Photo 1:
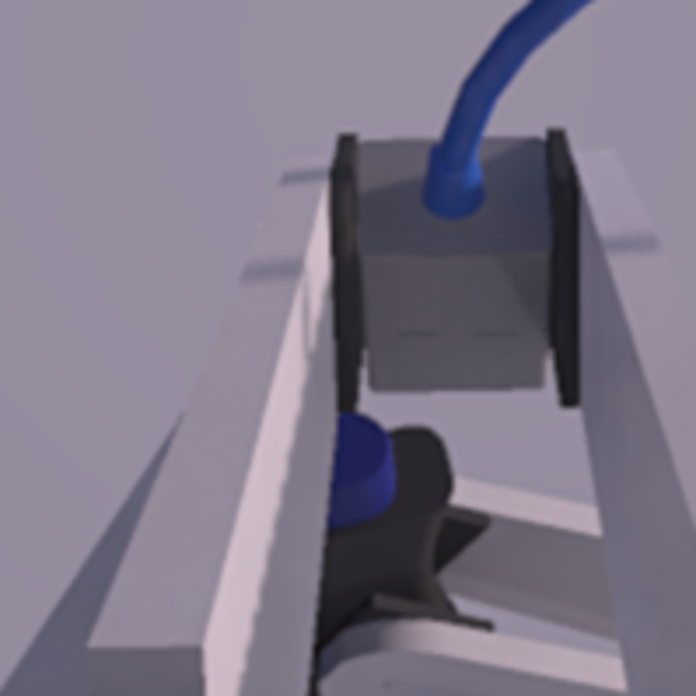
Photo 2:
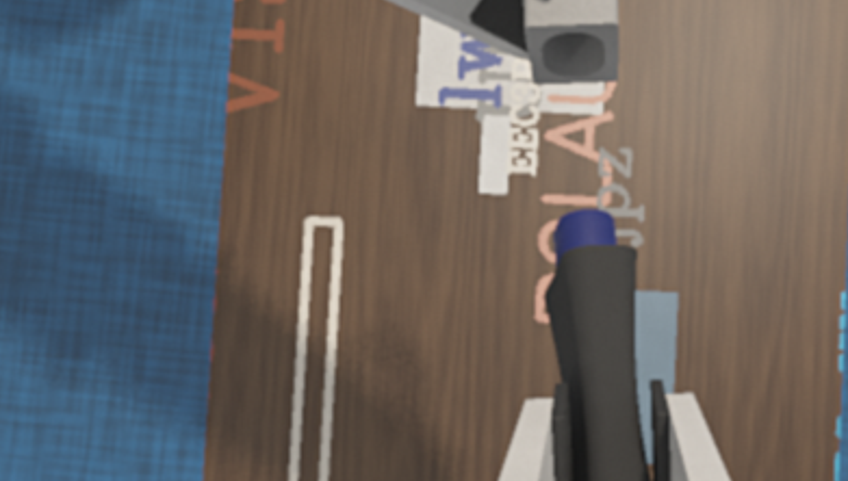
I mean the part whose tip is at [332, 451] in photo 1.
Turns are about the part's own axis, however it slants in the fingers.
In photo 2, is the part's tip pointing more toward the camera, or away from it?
away

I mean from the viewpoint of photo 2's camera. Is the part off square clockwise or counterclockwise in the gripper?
clockwise
